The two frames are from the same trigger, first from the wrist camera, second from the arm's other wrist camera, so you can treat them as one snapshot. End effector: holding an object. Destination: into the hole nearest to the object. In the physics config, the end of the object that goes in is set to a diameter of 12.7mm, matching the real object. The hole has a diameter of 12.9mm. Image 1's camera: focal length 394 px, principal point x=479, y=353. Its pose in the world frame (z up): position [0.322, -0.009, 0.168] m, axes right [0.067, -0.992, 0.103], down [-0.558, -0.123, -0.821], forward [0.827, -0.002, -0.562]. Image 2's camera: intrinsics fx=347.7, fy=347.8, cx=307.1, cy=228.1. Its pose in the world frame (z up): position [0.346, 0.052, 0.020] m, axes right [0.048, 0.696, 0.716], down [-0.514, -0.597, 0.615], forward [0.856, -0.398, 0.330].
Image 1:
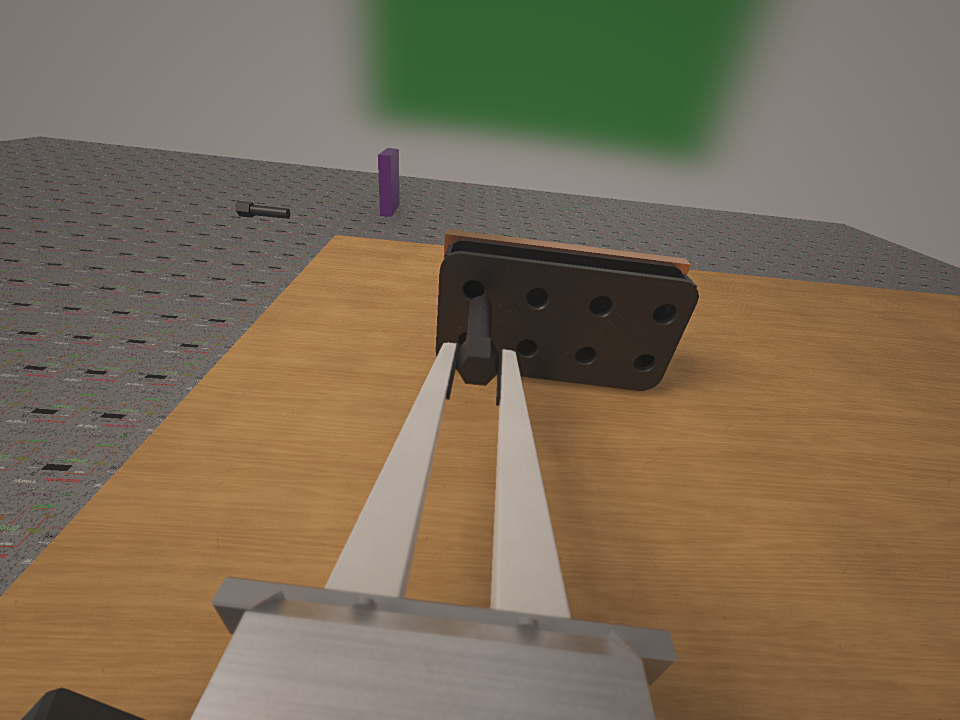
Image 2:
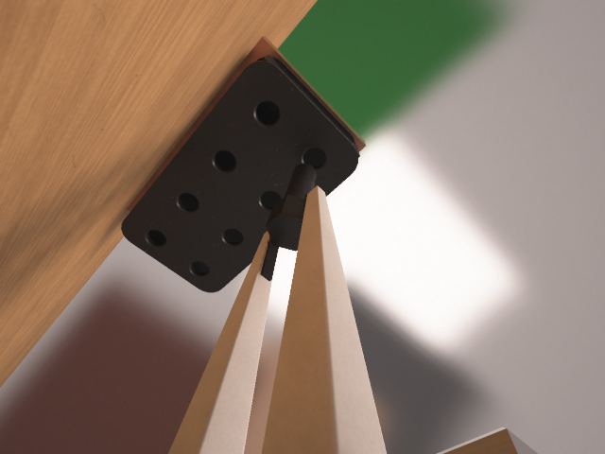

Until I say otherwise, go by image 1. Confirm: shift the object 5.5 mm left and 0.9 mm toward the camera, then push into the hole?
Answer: No. Swing the object's tail end 3 deg left, pivoting on its tip. Then make that move, and push it straight in.
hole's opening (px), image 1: x=473, y=291
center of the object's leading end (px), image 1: x=480, y=305
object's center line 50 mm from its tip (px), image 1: x=478, y=357
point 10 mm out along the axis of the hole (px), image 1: x=472, y=298
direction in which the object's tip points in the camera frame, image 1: [0.03, -0.59, 0.81]
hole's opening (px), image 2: x=314, y=159
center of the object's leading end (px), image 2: x=304, y=174
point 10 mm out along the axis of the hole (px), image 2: x=313, y=165
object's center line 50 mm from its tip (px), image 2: x=292, y=219
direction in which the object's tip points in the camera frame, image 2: [0.10, -0.52, 0.85]
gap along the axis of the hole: 15.7 mm
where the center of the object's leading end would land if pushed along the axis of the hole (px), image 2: x=306, y=164
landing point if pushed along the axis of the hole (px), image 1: x=482, y=294
